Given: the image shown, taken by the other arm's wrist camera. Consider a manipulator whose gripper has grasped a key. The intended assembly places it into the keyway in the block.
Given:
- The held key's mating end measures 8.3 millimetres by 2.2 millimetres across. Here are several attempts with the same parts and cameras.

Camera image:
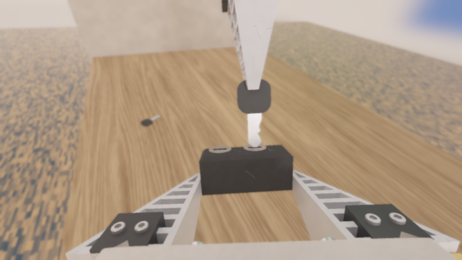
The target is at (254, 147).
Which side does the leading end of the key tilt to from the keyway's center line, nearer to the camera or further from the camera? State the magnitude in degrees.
0°
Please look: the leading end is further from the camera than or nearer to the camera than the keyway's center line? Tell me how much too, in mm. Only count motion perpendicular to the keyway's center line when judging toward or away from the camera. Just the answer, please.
0.0 mm
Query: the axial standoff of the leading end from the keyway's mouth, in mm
0.5

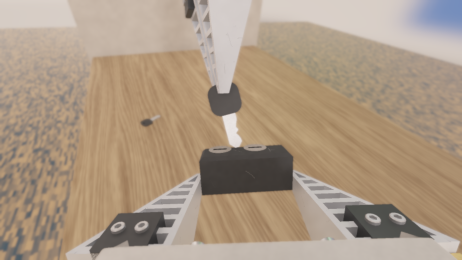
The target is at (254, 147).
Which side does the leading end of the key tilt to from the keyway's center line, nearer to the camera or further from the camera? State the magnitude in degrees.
10° nearer
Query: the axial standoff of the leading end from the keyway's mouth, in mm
0.6

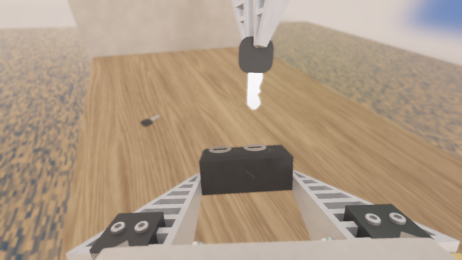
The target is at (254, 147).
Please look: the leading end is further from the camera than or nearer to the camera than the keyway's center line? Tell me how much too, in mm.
2.3 mm further
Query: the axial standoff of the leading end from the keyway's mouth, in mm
24.3

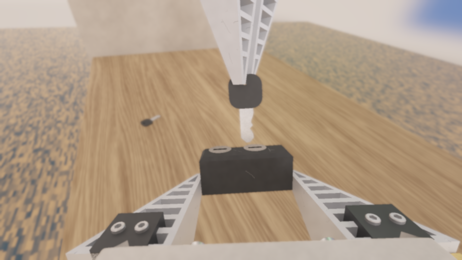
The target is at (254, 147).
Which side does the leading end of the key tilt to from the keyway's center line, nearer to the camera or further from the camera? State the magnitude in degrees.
0°
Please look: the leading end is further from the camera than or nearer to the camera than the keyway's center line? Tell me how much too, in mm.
0.1 mm further
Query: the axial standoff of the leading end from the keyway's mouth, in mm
3.8

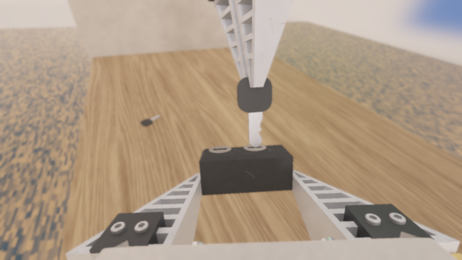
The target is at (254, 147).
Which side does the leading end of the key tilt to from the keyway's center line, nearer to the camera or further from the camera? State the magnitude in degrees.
2° further
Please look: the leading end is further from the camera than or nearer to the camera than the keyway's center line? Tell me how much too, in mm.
4.5 mm nearer
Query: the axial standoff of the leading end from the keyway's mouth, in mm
2.0

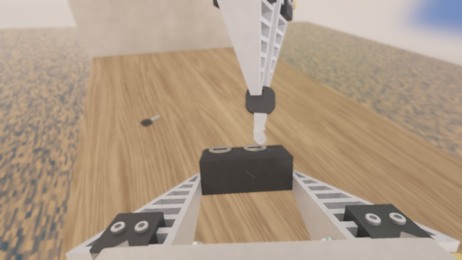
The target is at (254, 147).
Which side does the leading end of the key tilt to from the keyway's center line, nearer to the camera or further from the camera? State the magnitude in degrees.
30° nearer
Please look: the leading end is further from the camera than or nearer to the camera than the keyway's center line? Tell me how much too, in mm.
0.6 mm further
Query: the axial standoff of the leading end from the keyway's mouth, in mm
1.4

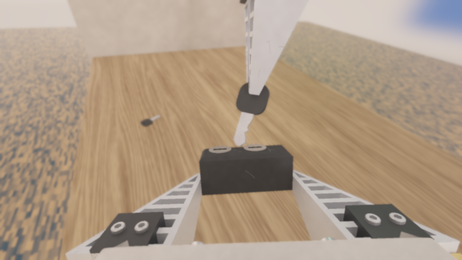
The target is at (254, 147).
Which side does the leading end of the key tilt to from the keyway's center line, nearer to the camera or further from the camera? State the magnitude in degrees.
18° nearer
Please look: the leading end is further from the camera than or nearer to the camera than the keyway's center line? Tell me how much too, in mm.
1.4 mm nearer
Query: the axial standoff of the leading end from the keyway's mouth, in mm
1.9

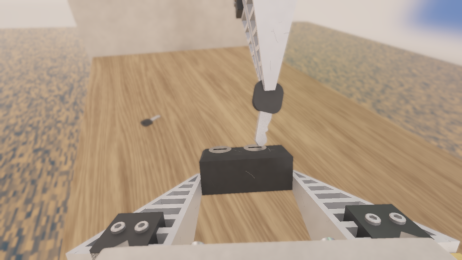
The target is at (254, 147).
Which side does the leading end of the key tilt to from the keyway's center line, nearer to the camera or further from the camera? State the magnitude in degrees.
16° nearer
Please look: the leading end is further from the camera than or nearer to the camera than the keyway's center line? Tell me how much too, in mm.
0.7 mm nearer
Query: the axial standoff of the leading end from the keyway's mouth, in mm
1.2
